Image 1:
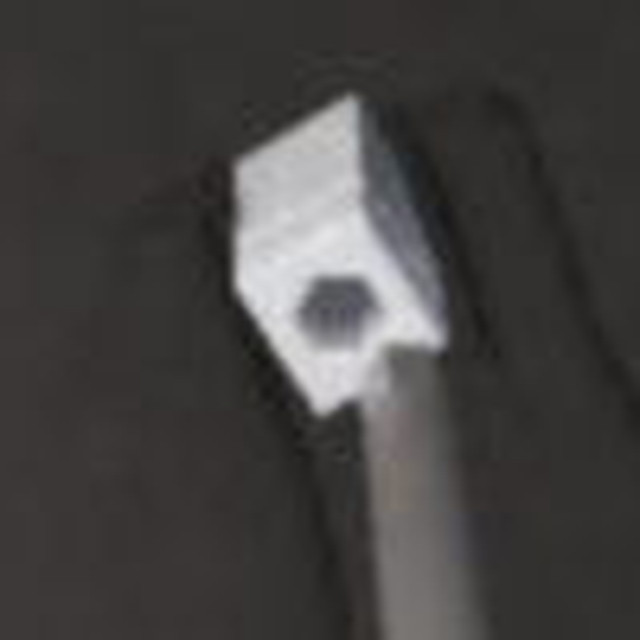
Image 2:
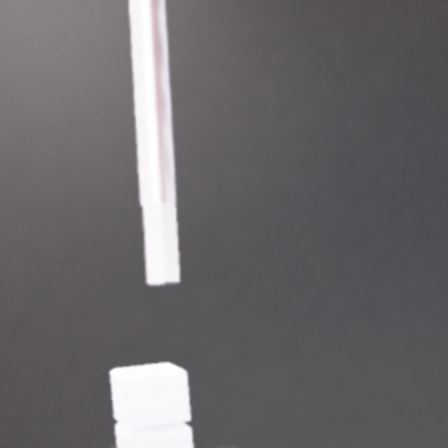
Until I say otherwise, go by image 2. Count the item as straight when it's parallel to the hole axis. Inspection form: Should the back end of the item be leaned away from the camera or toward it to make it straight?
The back end should be leaned 4.8° toward the camera.

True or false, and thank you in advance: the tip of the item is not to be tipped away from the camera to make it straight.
False

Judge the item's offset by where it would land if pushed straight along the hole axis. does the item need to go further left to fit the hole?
yes

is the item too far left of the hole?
no

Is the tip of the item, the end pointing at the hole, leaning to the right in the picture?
No

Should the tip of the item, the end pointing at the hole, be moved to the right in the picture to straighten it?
Yes

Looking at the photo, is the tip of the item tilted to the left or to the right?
To the left.

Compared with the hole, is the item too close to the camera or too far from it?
Too close

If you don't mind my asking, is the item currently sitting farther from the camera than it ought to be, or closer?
closer

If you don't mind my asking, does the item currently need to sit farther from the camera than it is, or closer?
farther
